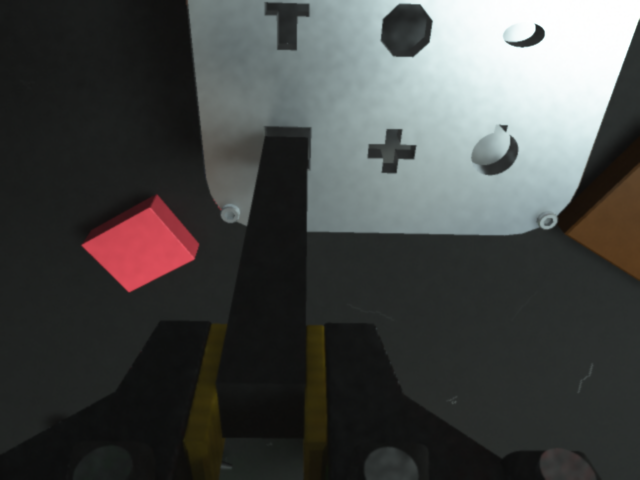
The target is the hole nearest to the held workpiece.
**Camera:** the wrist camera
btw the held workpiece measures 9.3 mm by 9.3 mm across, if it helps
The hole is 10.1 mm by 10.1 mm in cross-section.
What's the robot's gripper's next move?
It's lined up and straight, so guide it straight in.
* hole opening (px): (287, 149)
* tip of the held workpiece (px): (286, 156)
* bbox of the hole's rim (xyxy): [264, 127, 309, 169]
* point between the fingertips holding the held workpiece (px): (268, 352)
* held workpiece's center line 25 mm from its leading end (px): (280, 214)
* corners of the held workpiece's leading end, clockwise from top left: (264, 136), (308, 137), (307, 176), (265, 175)
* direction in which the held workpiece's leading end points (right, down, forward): [-0.02, -0.56, 0.83]
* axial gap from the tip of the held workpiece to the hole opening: 5 mm
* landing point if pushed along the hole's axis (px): (287, 148)
